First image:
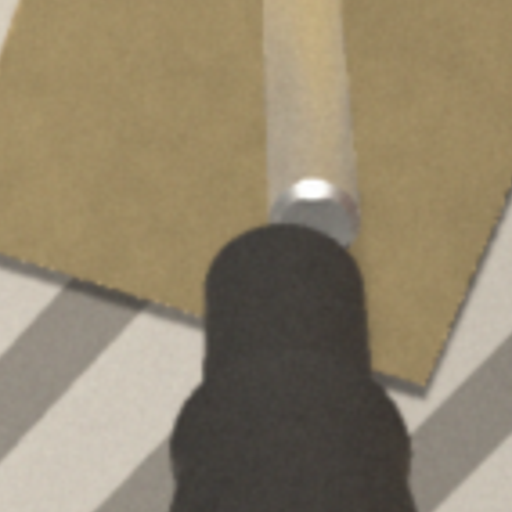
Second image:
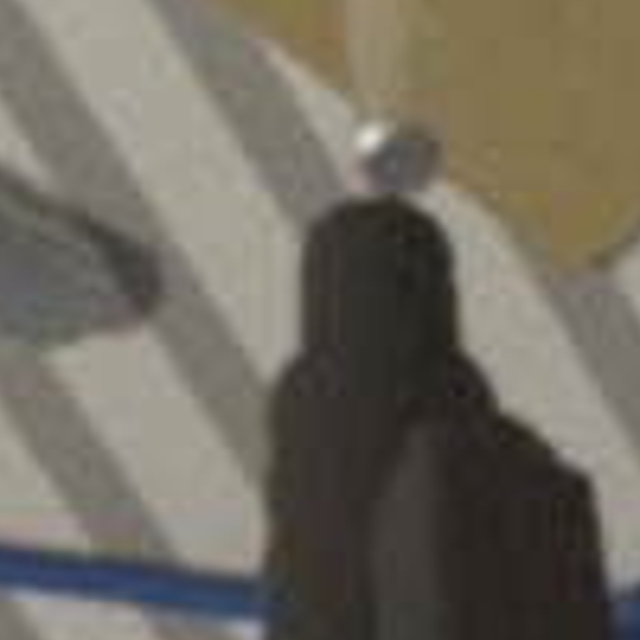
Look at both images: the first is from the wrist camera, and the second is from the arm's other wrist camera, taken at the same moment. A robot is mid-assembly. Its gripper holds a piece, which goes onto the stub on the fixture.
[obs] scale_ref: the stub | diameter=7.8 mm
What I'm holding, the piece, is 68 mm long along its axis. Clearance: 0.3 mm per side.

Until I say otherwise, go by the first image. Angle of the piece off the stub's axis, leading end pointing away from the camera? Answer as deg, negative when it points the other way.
0
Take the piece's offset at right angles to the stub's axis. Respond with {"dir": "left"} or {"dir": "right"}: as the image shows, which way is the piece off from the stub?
{"dir": "left"}
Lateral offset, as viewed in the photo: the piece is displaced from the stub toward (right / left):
Left
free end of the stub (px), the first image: (315, 227)
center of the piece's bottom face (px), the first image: (284, 290)
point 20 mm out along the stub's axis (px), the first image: (324, 382)
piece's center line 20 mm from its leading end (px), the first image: (290, 461)
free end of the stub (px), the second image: (397, 166)
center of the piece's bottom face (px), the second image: (377, 260)
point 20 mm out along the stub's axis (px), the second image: (405, 315)
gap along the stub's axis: 10.0 mm
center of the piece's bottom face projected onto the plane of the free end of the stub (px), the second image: (375, 188)
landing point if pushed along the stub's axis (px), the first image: (281, 217)
